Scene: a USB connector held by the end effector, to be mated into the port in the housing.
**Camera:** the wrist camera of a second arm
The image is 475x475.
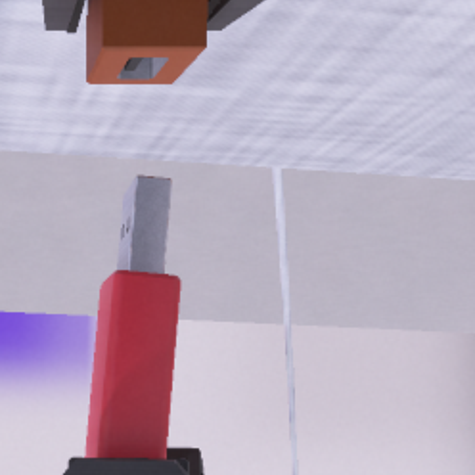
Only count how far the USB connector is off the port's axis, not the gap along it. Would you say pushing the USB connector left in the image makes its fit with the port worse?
No
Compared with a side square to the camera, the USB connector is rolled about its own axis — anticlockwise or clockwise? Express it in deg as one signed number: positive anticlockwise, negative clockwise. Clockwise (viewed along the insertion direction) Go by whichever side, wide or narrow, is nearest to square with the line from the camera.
-8
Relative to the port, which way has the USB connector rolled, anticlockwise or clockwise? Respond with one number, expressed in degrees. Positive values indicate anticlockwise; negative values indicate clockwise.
+1
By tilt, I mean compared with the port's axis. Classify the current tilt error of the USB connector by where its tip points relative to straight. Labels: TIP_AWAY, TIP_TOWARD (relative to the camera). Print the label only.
TIP_AWAY
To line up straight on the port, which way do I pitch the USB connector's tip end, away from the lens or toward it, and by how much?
Toward the lens, 7°
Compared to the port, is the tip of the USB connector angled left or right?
Right.
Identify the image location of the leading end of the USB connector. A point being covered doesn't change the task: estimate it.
(146, 186)
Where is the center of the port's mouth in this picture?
(141, 68)
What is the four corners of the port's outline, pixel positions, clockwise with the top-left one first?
(129, 57), (169, 57), (152, 79), (116, 79)
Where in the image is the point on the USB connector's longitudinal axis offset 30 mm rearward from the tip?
(126, 421)
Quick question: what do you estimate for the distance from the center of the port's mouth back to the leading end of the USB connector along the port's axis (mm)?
15.5 mm
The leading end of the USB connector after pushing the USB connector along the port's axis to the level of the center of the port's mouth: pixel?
(147, 63)
